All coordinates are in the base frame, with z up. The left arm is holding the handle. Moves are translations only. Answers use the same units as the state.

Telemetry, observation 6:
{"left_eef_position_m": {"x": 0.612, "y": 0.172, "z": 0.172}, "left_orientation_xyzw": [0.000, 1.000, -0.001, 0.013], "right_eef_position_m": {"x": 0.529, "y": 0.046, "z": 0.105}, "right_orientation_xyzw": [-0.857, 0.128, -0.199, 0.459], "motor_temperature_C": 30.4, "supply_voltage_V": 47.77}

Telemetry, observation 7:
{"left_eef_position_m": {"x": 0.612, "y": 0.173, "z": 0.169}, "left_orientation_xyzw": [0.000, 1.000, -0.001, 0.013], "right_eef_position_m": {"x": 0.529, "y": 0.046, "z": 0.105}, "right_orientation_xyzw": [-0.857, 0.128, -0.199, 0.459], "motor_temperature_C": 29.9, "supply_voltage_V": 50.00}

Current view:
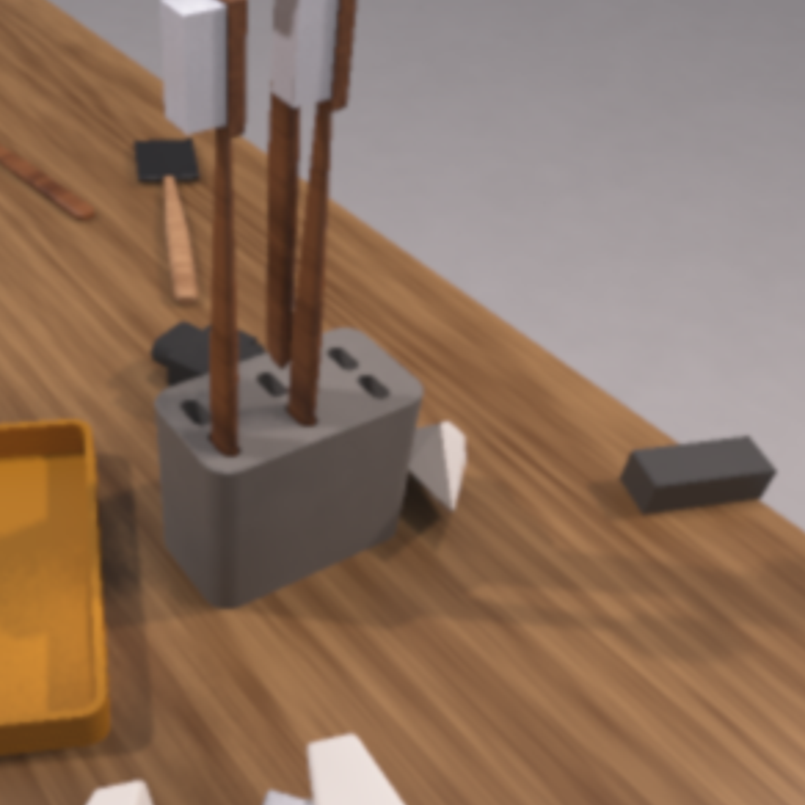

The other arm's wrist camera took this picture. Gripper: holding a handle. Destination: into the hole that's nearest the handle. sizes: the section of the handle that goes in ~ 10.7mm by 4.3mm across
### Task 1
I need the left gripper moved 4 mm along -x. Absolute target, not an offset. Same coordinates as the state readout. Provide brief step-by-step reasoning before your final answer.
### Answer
Now at {"x": 0.612, "y": 0.173, "z": 0.169}
Move by {"x": -0.004, "y": 0.000, "z": 0.000}
x: 0.612 - 0.004 = 0.608
y: 0.173 + 0.000 = 0.173
z: 0.169 + 0.000 = 0.169
Answer: {"x": 0.608, "y": 0.173, "z": 0.169}

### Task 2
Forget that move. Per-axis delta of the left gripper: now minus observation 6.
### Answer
{"x": 0.000, "y": 0.001, "z": -0.003}
